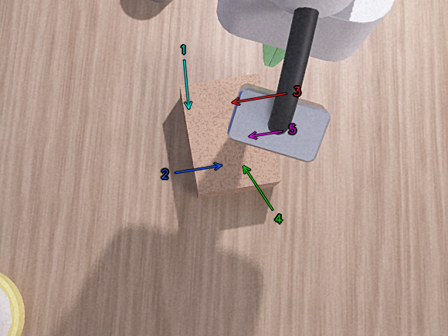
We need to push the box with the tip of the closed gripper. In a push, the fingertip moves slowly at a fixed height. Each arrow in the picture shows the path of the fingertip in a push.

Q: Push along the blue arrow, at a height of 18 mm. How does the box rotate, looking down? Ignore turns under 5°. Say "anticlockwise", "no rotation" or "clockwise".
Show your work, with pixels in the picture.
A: The push goes from (175, 172) to (221, 165).
In the picture, it goes mostly right.
The center of mass is at (227, 136).
The push's line passes below the center of mass.
Pushing right, below the center of mass, turns it counterclockwise.
Answer: anticlockwise
